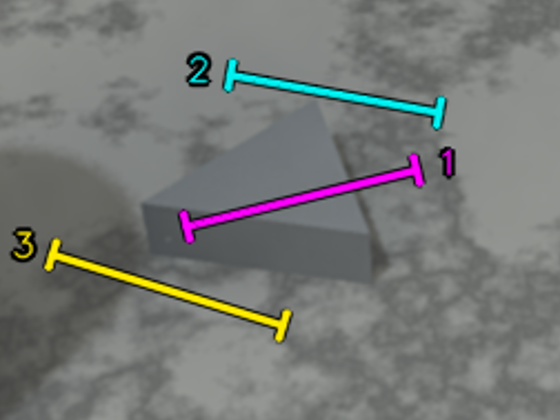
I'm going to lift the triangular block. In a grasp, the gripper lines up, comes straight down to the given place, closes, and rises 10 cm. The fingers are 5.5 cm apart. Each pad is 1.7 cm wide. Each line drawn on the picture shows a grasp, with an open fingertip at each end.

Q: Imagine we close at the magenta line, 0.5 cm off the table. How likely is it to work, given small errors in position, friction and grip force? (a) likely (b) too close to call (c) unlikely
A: c
